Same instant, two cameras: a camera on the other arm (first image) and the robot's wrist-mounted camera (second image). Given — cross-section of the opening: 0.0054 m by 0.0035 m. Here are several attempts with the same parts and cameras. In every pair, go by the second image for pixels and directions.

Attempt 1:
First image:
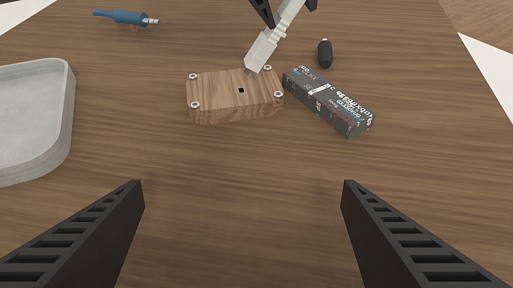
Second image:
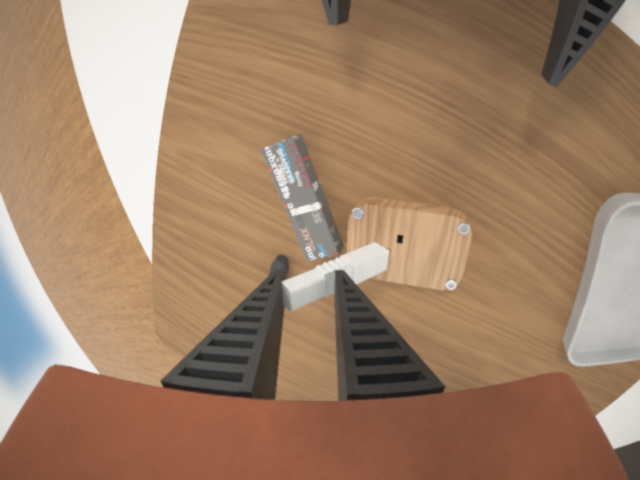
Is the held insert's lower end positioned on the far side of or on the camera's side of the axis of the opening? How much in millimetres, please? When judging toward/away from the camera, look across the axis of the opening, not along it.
Far side, 3.3 mm

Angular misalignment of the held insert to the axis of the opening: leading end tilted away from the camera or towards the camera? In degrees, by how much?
Towards, 5°

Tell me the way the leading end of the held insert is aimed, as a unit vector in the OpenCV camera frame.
[0.80, -0.27, 0.53]

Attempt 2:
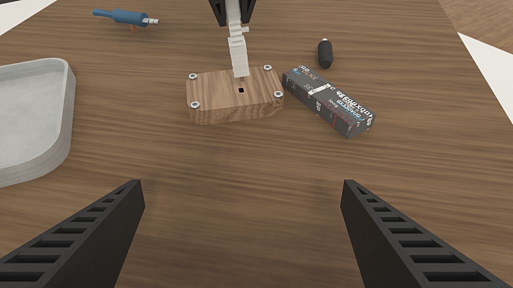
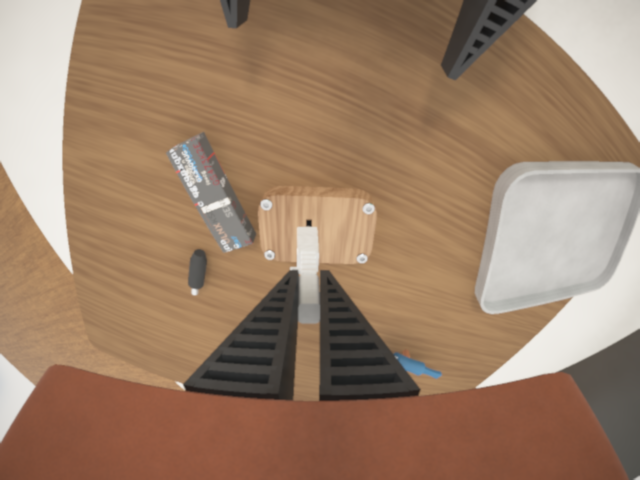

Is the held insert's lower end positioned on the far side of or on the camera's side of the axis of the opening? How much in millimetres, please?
Camera's side, 1.8 mm

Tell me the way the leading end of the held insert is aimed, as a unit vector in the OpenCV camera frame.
[-0.05, -0.55, 0.83]

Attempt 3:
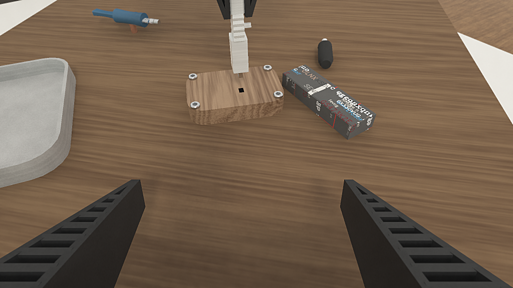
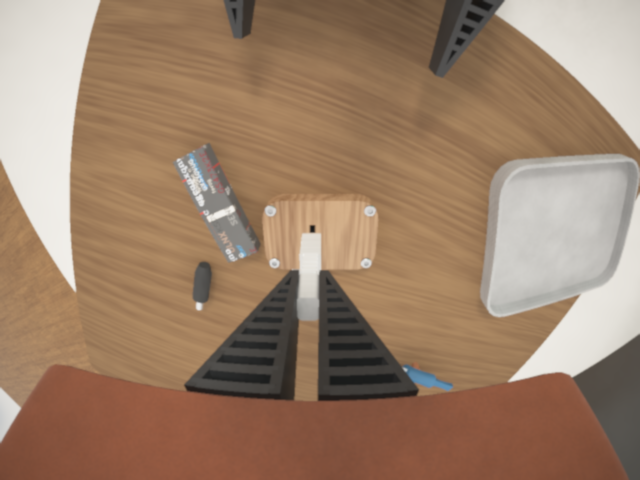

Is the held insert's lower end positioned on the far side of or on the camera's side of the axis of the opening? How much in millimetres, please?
0.0 mm

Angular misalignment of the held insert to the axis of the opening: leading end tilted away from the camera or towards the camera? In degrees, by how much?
0°

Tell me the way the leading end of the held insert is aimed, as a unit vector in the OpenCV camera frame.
[0.00, -0.45, 0.89]
